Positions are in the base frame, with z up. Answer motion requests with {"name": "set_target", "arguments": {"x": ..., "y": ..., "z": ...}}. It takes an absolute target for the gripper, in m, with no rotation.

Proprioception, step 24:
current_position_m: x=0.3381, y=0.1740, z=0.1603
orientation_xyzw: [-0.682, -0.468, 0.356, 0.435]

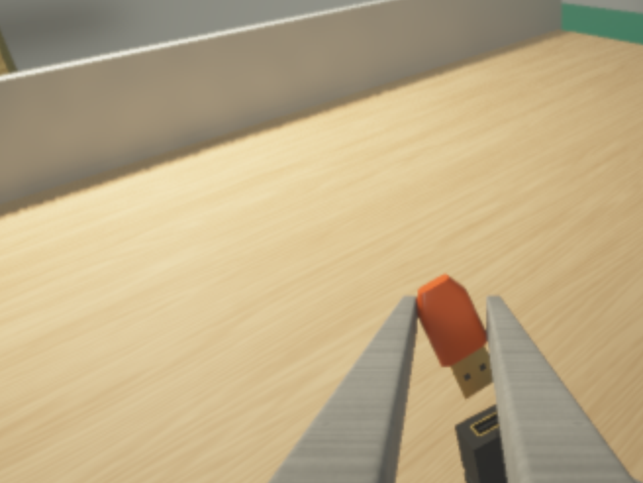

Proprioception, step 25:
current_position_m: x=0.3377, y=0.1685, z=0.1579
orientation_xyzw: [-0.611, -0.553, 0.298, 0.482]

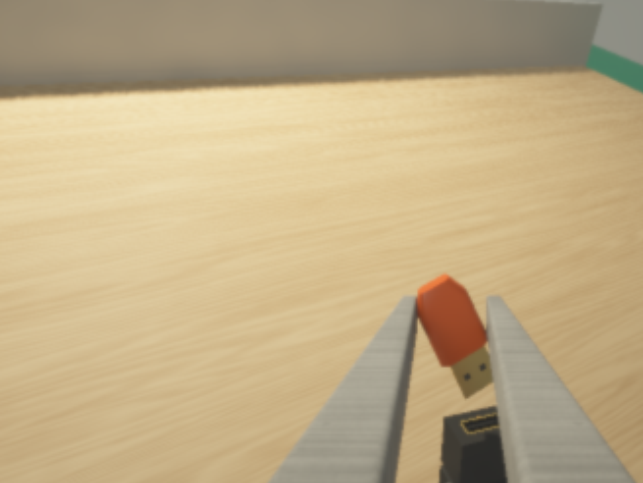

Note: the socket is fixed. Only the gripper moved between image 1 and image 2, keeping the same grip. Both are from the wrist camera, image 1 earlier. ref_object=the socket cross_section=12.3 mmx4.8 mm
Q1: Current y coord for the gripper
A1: 0.1685
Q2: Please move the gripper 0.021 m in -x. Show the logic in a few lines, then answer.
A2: Now at x=0.3377, y=0.1685, z=0.1579
Move by x=-0.0210, y=0.0000, z=0.0000
x: 0.3377 - 0.0210 = 0.3167
y: 0.1685 + 0.0000 = 0.1685
z: 0.1579 + 0.0000 = 0.1579
=> {"name": "set_target", "arguments": {"x": 0.3167, "y": 0.1685, "z": 0.1579}}
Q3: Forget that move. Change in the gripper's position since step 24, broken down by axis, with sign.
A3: x=-0.0004, y=-0.0055, z=-0.0024
